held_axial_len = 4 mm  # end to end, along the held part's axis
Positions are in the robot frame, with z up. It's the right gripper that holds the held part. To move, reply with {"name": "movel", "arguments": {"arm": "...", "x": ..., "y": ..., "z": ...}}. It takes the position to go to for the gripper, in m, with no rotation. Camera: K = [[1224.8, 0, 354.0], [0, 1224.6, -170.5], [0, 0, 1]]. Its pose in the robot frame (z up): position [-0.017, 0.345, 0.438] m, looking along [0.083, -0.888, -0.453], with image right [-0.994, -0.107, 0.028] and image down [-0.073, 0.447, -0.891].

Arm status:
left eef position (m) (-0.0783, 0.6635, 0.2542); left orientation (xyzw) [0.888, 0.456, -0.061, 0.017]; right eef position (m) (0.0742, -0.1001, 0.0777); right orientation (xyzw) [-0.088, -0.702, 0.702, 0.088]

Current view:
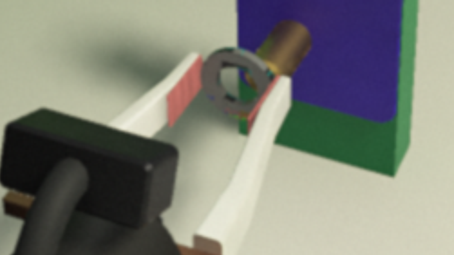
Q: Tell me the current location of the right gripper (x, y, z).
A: (0.0742, -0.1001, 0.0777)
